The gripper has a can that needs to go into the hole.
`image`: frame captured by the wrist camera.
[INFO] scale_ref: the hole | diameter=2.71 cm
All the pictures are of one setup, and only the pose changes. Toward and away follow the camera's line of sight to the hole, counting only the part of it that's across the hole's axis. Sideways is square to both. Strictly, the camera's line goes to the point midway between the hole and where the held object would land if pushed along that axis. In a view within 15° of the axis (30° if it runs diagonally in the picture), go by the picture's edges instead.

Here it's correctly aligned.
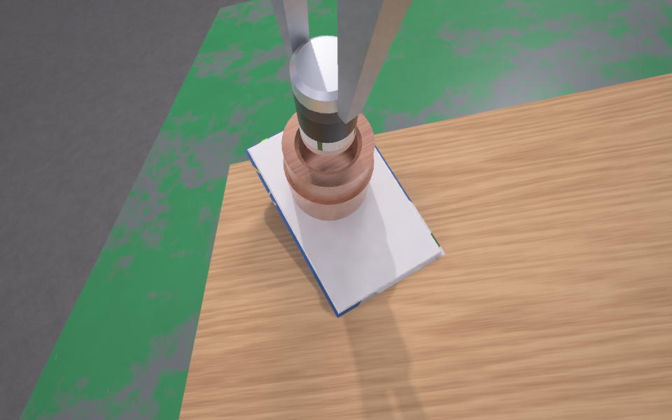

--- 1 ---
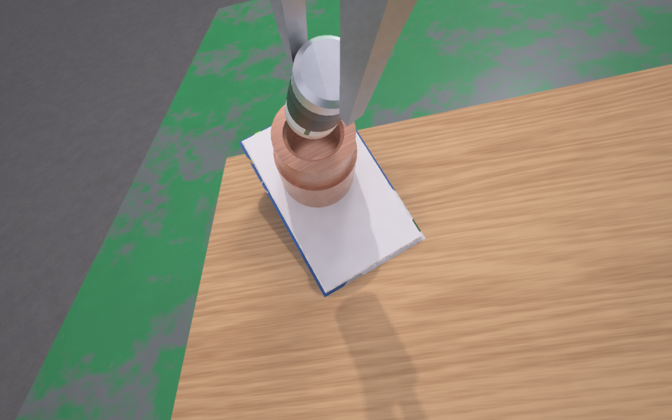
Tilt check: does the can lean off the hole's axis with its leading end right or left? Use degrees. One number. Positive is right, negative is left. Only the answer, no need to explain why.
-9
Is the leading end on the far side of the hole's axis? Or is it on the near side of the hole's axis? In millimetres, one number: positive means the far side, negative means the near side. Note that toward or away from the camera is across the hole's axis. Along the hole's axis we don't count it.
-3.4
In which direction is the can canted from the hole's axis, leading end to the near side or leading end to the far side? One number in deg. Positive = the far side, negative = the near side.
+13
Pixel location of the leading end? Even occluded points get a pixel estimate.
(311, 113)
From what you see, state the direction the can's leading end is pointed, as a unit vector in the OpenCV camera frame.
[-0.19, 0.04, 0.98]

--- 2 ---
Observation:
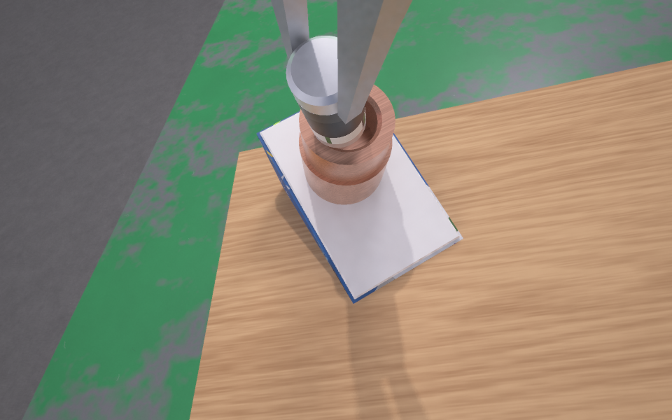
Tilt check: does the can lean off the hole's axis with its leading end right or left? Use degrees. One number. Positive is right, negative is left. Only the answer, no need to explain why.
+7
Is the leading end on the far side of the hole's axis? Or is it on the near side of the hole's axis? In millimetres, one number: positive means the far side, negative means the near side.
-3.6
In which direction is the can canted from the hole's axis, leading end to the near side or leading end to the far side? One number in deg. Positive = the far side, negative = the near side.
+7
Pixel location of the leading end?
(339, 122)
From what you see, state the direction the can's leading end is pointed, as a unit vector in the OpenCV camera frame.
[0.12, 0.14, 0.98]

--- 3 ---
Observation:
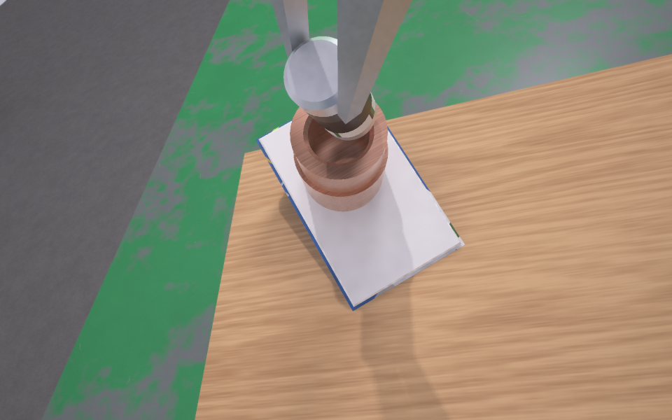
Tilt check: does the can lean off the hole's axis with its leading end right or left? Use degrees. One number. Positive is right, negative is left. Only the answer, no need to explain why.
+12
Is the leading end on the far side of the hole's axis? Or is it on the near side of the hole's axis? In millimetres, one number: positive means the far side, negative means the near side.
+6.3
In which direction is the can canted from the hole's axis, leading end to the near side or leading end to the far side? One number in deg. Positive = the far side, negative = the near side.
+8
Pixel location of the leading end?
(350, 114)
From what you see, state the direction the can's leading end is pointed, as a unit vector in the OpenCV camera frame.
[0.25, 0.04, 0.97]

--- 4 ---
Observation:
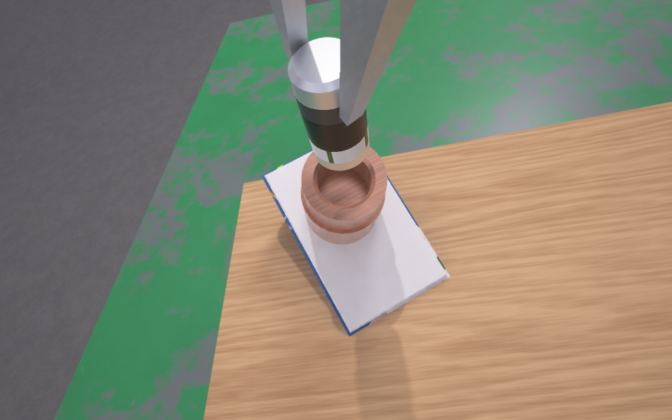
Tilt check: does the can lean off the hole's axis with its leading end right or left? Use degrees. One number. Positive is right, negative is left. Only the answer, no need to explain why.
+9
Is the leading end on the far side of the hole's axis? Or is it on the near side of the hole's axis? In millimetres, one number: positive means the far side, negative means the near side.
+2.5
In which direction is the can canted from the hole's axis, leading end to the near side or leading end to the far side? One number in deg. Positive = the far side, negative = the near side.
-12
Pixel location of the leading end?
(341, 149)
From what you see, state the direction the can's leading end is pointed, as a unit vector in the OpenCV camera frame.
[0.14, 0.44, 0.89]

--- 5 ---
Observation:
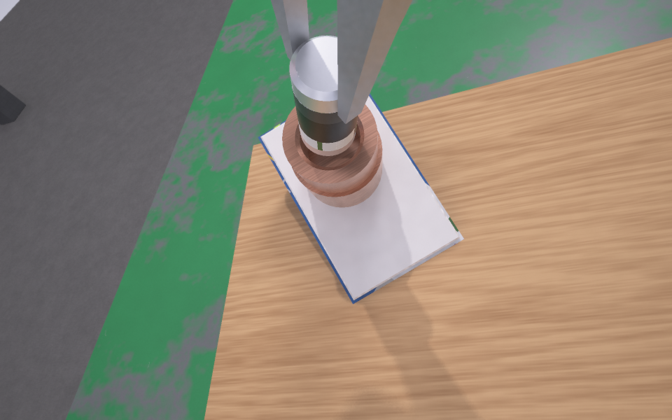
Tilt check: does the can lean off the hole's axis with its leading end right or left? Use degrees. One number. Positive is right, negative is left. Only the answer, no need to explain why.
-9
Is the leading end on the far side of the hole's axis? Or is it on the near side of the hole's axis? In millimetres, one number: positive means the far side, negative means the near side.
+0.1
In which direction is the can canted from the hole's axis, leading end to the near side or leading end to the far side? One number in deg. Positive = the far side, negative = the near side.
-3
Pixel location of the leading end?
(328, 132)
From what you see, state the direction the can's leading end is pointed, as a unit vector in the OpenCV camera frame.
[-0.01, 0.24, 0.97]

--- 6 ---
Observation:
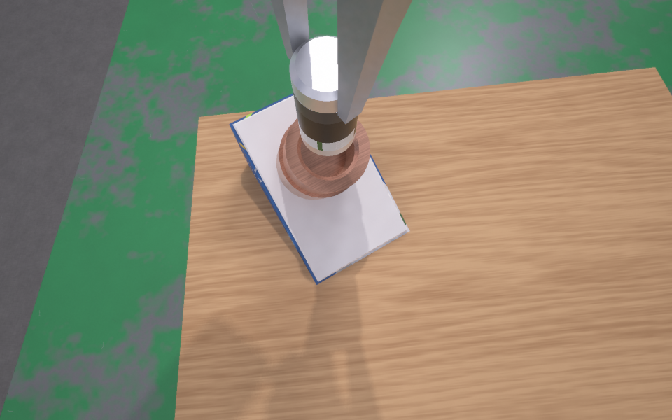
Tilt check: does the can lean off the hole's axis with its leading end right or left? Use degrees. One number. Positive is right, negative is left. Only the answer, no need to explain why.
+10
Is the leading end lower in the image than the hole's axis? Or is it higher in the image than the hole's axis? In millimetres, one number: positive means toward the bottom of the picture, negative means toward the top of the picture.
-3.2
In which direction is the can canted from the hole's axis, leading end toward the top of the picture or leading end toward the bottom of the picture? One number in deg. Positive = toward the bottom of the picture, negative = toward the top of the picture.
+14
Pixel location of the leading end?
(328, 132)
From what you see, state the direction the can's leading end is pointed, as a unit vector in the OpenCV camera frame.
[-0.01, 0.24, 0.97]

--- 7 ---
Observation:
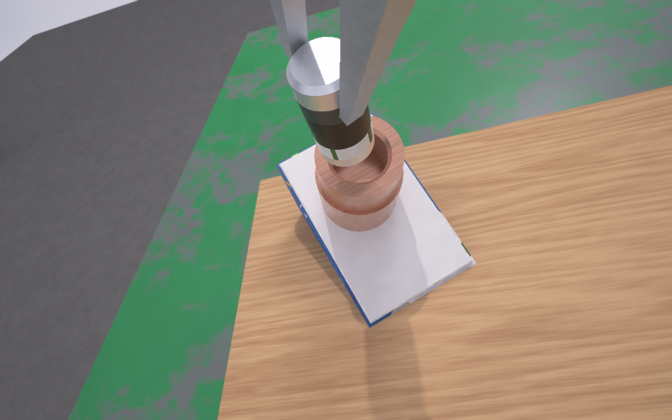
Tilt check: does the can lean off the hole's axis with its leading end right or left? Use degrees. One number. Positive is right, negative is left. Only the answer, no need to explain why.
+9
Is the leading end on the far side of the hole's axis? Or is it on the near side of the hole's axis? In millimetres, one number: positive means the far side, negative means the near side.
-4.3
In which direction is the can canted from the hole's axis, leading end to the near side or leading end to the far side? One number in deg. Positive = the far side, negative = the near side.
-6
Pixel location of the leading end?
(347, 144)
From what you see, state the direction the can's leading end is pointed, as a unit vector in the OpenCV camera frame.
[0.20, 0.38, 0.90]
